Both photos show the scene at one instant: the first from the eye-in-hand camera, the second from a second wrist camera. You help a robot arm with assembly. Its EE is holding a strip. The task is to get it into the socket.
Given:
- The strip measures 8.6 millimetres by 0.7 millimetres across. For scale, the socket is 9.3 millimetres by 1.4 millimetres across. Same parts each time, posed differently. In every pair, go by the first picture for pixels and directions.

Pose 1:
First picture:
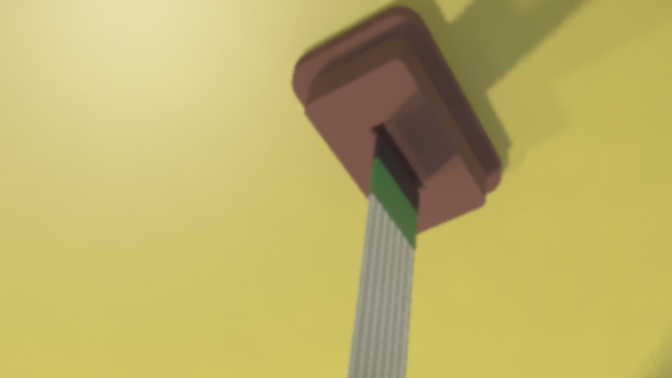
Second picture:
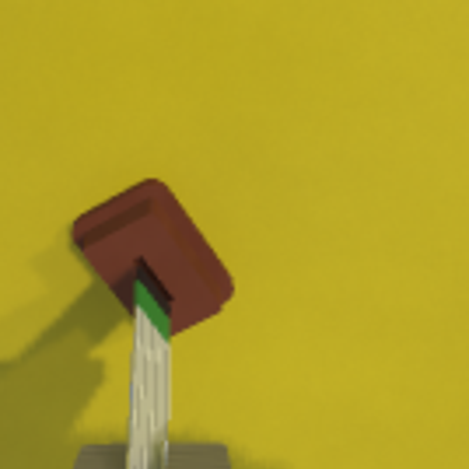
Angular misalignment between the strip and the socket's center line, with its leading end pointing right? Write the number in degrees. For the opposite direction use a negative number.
0
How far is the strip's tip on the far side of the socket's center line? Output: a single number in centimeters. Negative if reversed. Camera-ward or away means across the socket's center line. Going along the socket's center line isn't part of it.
0.00
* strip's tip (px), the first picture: [398, 166]

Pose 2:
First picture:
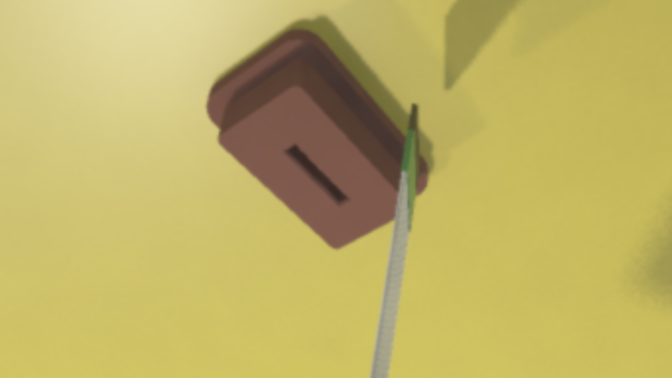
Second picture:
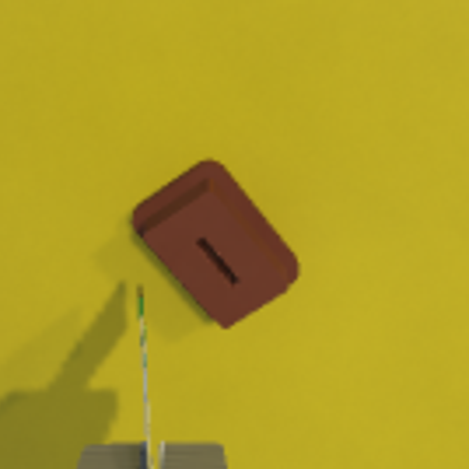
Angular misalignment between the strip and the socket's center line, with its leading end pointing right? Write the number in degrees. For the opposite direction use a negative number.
4
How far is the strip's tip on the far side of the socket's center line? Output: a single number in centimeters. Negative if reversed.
-0.86
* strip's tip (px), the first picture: [415, 137]

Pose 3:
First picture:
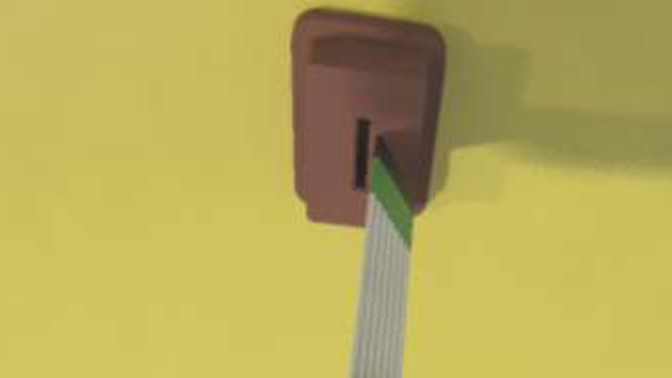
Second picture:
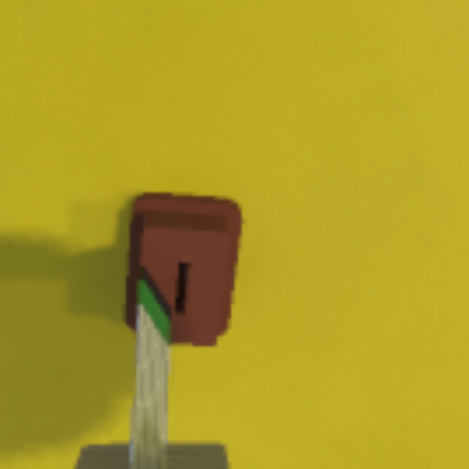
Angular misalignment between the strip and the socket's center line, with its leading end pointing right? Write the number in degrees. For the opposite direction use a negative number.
1
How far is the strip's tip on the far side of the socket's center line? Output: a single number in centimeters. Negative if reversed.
0.03
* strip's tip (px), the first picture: [395, 166]
